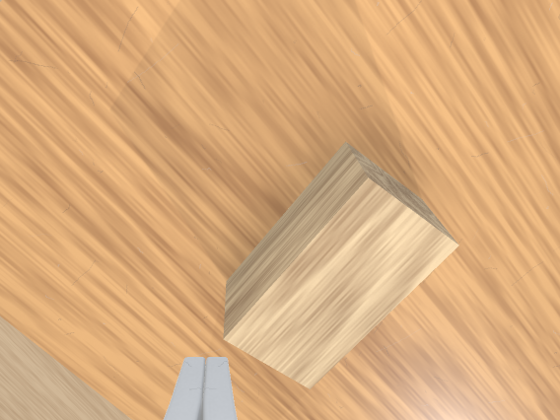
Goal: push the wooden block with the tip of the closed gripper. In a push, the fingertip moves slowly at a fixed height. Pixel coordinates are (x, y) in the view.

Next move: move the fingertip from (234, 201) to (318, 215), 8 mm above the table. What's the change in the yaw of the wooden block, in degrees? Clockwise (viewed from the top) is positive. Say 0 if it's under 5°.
25
